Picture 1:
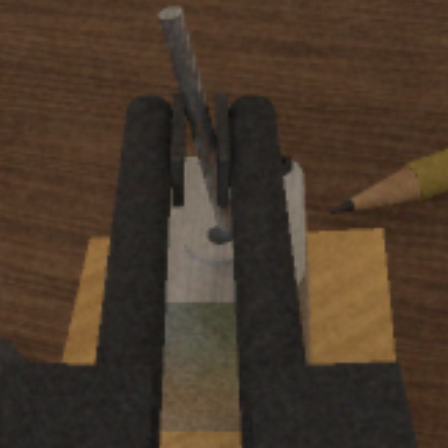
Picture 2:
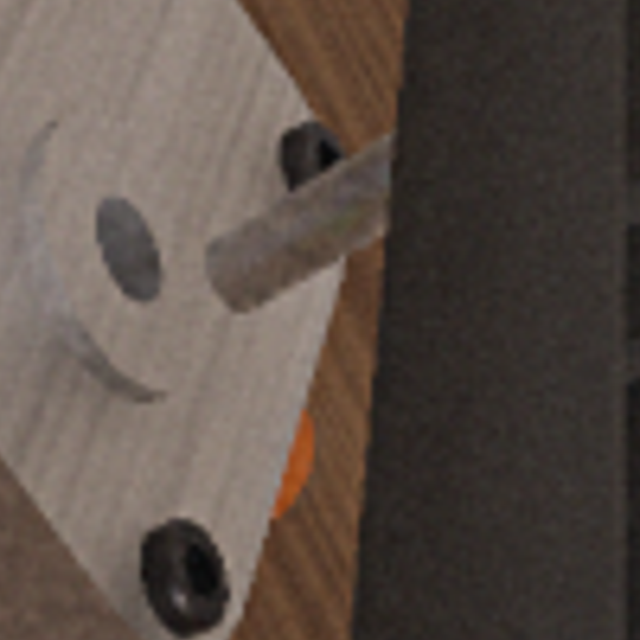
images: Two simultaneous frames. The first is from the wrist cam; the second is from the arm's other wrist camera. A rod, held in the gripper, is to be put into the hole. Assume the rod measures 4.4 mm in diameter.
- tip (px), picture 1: (227, 223)
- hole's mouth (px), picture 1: (221, 234)
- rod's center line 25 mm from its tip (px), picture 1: (201, 128)
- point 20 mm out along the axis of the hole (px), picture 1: (212, 162)
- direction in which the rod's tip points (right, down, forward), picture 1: [0.21, 0.87, 0.45]
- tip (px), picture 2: (231, 276)
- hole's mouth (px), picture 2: (129, 249)
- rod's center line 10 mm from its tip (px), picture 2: (371, 193)
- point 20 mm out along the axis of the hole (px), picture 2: (426, 114)
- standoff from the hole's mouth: 6.6 mm
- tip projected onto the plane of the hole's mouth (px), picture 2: (134, 319)
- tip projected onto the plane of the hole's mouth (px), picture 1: (230, 245)

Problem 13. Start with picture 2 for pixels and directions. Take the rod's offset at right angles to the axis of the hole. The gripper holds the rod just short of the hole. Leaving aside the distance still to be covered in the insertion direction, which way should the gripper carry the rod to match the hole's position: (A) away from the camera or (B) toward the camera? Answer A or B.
A

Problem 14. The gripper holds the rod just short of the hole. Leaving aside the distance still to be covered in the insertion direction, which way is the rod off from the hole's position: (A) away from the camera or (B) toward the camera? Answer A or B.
B

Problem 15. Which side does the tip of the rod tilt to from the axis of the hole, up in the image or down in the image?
down
